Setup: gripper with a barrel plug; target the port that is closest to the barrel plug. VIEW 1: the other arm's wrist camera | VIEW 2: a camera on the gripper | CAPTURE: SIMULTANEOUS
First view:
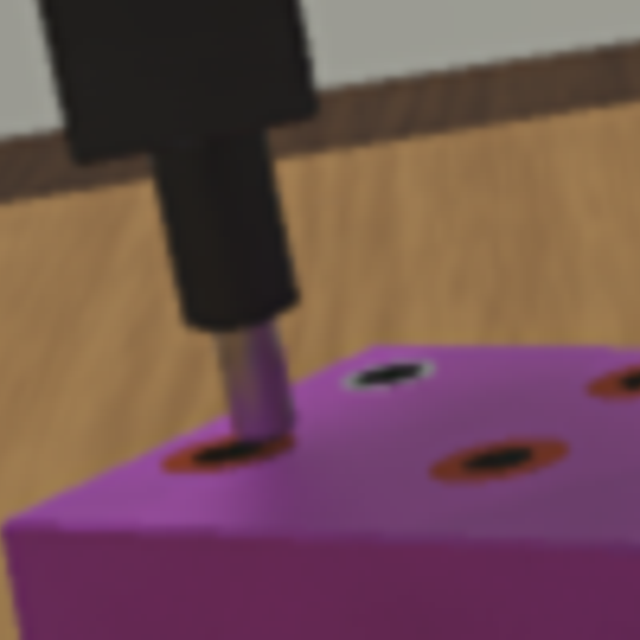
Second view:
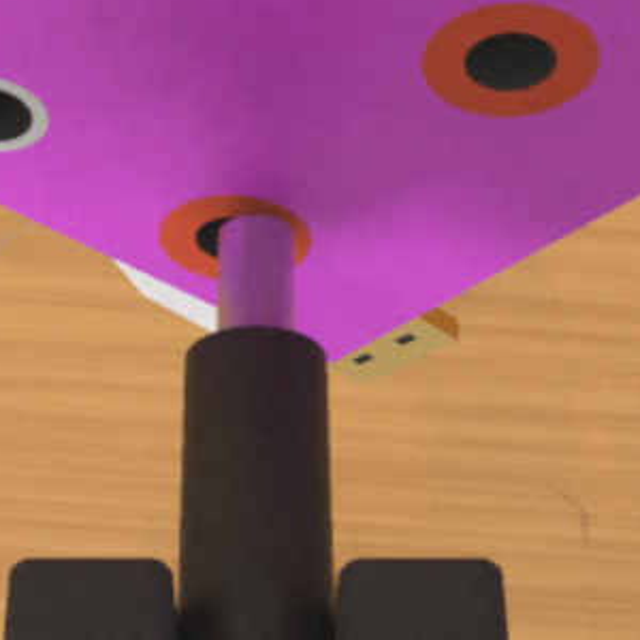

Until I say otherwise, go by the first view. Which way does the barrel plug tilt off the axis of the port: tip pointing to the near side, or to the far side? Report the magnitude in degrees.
far side, 2.4°

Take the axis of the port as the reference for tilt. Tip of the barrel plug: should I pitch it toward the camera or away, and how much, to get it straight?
Toward, 2.4°

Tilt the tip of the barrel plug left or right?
Left

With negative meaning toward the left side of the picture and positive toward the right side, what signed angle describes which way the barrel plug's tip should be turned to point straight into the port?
-1.8°

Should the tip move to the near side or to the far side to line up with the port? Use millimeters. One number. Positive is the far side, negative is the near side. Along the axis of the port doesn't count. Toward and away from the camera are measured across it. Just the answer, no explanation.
1.8
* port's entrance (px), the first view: (227, 453)
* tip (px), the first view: (267, 437)
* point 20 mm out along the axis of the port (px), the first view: (188, 220)
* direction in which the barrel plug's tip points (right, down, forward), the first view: [0.16, 0.97, 0.18]
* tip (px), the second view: (256, 226)
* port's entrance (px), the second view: (234, 239)
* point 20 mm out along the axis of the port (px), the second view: (219, 486)
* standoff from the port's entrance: 1.1 mm
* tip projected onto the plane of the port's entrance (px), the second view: (256, 213)
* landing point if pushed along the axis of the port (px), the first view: (269, 450)
